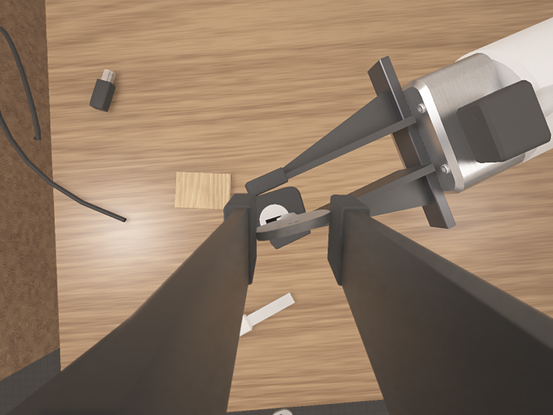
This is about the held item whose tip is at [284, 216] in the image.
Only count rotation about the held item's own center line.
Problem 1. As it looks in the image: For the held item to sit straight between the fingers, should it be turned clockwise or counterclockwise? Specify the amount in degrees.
16.1° clockwise
